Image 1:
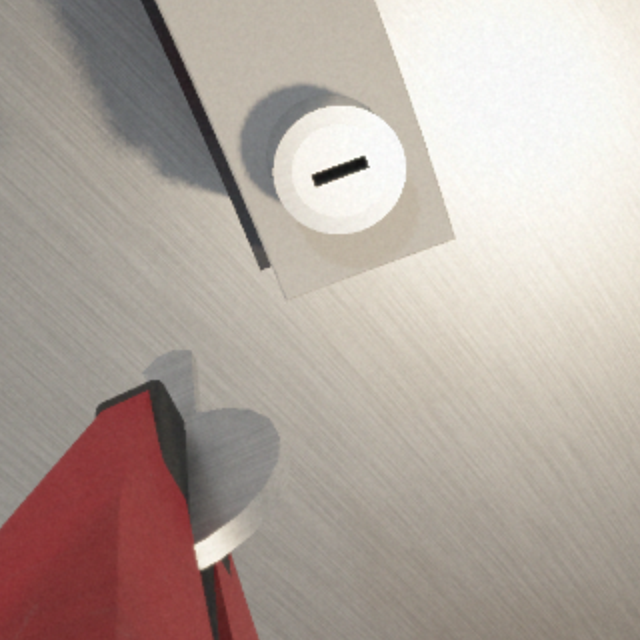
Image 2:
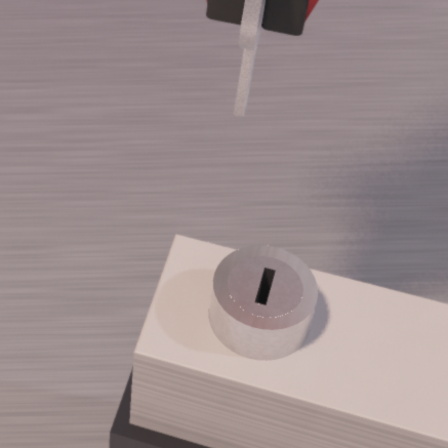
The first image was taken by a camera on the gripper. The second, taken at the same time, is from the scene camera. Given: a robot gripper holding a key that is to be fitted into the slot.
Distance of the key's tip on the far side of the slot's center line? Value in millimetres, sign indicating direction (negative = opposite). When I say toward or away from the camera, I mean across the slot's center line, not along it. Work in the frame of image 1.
18.6
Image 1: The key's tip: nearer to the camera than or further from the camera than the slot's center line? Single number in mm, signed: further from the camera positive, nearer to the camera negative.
18.6
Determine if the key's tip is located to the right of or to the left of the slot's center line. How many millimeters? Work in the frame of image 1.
Left, 31.3 mm
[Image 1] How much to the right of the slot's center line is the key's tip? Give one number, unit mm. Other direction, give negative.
-31.3
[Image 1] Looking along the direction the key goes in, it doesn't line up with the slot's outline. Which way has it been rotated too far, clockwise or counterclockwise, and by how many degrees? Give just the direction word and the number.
counterclockwise 3
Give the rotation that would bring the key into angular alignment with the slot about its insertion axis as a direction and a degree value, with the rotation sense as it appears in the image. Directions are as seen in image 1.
clockwise 3 deg
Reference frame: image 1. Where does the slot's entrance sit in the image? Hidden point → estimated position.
(340, 171)
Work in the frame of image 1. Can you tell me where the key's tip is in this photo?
(167, 359)
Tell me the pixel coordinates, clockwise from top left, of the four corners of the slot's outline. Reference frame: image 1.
(310, 174), (365, 154), (370, 167), (315, 188)
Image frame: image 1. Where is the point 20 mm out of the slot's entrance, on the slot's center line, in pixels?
(366, 209)
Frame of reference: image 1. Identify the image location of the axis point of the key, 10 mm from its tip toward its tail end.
(167, 389)
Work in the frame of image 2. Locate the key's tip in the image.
(240, 111)
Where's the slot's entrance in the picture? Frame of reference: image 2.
(265, 286)
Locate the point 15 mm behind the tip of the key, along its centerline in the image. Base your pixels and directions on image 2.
(248, 59)
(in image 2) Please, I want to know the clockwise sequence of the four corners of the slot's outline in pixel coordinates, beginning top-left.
(264, 267), (275, 270), (266, 305), (254, 302)
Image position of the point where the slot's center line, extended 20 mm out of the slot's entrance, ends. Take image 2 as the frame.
(277, 219)
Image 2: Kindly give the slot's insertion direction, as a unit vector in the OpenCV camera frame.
[0.01, 0.70, 0.72]
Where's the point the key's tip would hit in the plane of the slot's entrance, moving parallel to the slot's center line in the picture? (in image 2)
(235, 147)
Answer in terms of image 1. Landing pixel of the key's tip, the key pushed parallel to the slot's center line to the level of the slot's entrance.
(167, 329)
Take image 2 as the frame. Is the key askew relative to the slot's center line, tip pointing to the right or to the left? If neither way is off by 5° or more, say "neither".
neither
